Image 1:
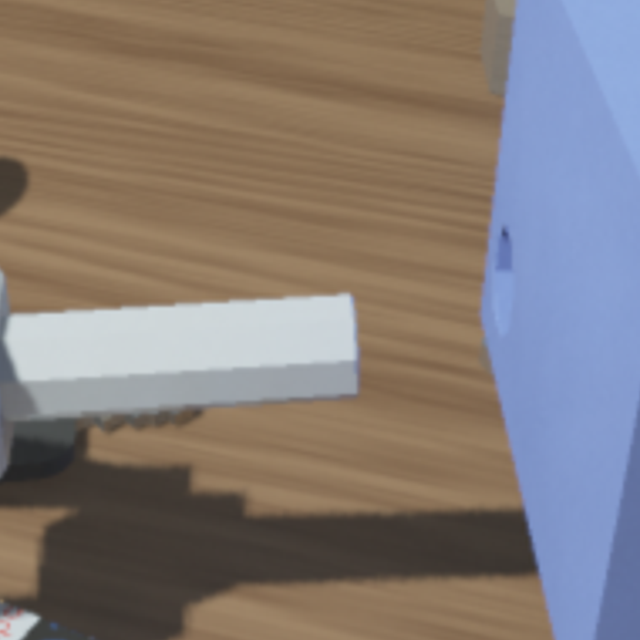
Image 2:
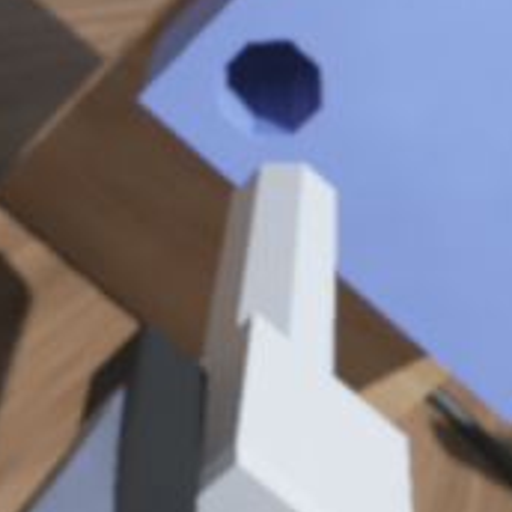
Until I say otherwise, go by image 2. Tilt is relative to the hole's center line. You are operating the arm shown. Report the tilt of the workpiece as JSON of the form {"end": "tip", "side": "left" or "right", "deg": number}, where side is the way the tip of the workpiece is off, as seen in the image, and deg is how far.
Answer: {"end": "tip", "side": "right", "deg": 2.2}
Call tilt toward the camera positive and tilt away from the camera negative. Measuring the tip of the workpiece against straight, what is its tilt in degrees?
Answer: +3.9°
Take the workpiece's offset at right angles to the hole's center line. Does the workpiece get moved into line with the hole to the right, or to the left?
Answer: left
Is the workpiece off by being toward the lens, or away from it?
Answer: Away from the lens, 8.8 mm.
